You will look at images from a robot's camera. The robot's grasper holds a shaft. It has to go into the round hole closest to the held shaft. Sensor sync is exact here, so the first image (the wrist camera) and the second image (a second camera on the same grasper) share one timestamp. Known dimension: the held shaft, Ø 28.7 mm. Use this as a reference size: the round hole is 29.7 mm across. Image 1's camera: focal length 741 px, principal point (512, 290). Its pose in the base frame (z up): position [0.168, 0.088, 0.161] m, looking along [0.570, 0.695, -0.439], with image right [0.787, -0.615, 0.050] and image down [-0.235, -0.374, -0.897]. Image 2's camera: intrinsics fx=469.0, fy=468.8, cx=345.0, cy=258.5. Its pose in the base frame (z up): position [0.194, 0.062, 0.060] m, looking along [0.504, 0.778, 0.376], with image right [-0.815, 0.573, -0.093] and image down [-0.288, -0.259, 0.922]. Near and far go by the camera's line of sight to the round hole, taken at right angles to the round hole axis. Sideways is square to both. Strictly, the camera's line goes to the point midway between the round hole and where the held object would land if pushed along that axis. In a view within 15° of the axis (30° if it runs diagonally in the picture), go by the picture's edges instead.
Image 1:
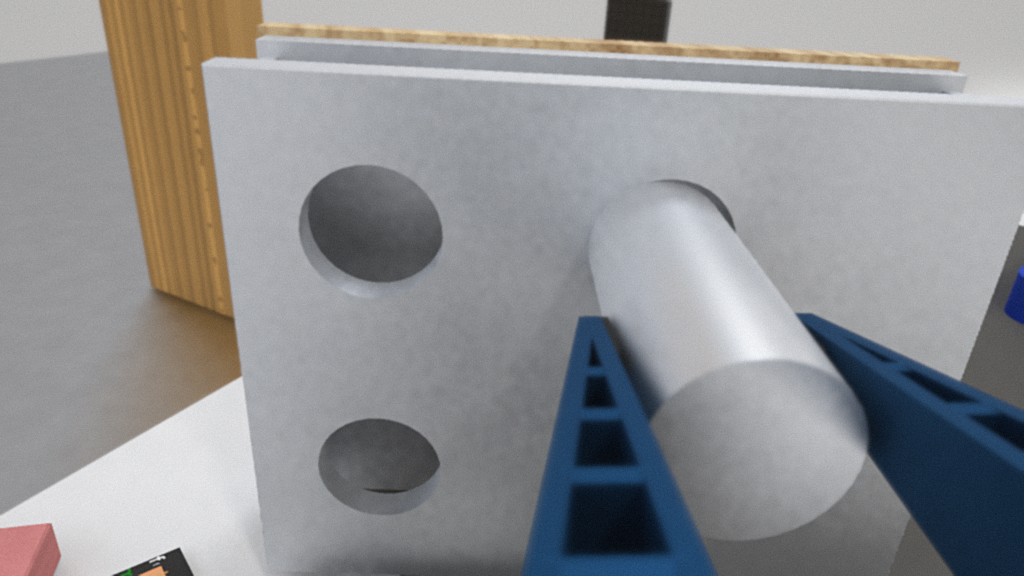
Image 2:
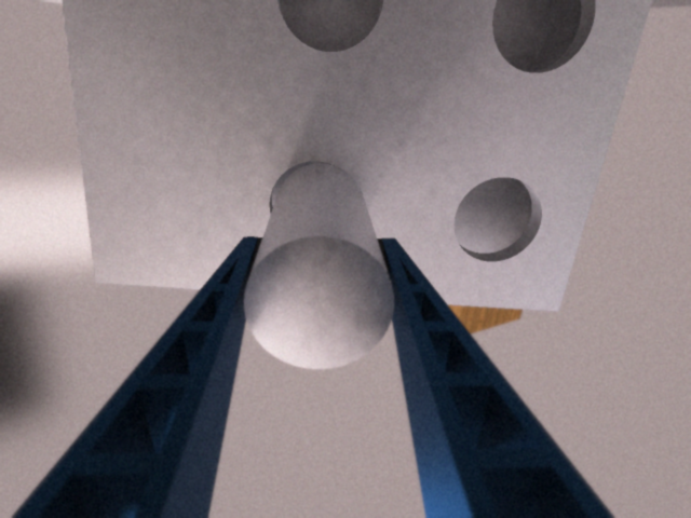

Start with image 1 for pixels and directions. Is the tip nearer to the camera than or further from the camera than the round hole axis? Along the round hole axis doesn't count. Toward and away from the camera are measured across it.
Nearer
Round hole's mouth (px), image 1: (664, 247)
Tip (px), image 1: (657, 247)
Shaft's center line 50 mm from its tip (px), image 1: (717, 378)
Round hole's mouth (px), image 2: (315, 206)
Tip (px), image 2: (320, 207)
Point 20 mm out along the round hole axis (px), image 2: (314, 226)
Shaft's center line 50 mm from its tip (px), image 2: (320, 269)
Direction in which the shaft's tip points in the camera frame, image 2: [-0.05, -0.38, 0.92]
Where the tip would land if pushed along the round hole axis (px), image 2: (320, 207)
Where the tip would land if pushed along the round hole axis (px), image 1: (656, 247)
